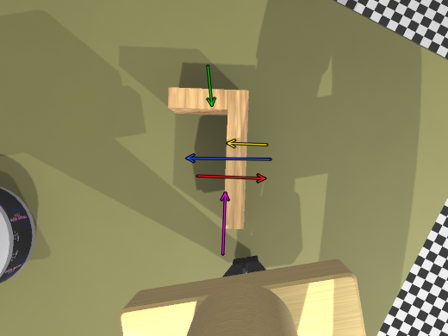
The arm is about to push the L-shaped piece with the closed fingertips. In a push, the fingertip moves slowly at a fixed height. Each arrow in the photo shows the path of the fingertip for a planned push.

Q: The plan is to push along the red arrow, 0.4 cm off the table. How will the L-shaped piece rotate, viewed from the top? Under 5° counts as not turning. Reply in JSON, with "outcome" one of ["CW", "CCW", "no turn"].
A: {"outcome": "CCW"}
